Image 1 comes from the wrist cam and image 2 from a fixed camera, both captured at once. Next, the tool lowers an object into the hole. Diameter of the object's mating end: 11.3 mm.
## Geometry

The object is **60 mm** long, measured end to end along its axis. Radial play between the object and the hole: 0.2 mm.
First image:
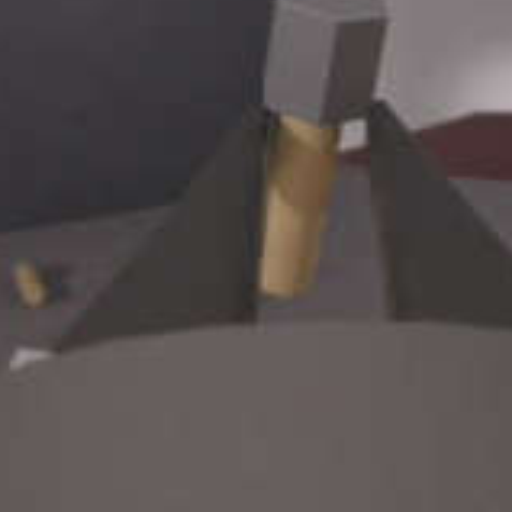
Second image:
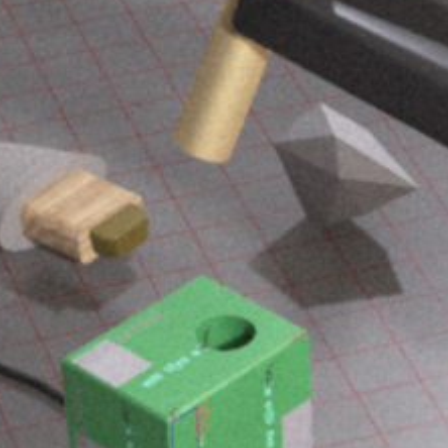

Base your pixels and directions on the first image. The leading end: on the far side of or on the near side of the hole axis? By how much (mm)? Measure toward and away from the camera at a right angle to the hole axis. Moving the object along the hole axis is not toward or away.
Far side, 3.0 mm
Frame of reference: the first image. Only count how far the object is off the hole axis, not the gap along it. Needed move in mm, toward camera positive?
3.0 mm
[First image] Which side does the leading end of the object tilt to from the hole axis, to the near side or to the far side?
Far side
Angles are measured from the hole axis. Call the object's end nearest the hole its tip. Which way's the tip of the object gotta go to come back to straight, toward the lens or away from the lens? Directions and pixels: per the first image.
Toward
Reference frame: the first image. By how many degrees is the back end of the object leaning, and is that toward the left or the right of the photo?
14°, toward the right.
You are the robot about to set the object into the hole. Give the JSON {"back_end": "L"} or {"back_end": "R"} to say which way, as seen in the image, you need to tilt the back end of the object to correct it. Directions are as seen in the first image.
{"back_end": "L"}
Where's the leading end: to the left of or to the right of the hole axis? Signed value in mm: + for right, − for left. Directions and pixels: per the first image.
0.6
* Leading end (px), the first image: [282, 278]
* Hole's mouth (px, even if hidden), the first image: [307, 458]
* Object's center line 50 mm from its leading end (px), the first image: [323, 53]
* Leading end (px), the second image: [200, 147]
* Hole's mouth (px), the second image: [225, 332]
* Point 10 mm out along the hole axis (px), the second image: [223, 290]
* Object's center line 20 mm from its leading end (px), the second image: [237, 51]
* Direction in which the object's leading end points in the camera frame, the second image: [-0.36, 0.84, 0.41]
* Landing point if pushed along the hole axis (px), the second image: [211, 329]
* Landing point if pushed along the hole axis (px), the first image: [309, 451]
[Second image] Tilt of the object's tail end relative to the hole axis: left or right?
Right
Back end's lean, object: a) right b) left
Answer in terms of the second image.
a
